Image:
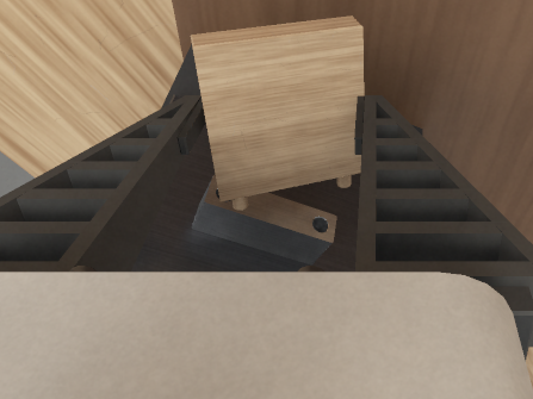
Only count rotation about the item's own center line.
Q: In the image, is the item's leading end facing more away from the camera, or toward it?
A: Away
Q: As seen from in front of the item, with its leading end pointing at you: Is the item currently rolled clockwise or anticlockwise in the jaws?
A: Clockwise
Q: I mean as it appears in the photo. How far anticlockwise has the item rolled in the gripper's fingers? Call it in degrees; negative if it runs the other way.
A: 20
